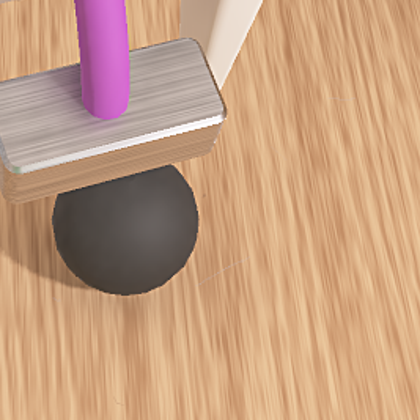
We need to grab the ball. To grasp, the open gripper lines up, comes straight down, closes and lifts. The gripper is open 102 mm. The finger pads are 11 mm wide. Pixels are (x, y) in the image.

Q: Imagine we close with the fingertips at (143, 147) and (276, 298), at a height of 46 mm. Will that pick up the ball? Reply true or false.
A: false
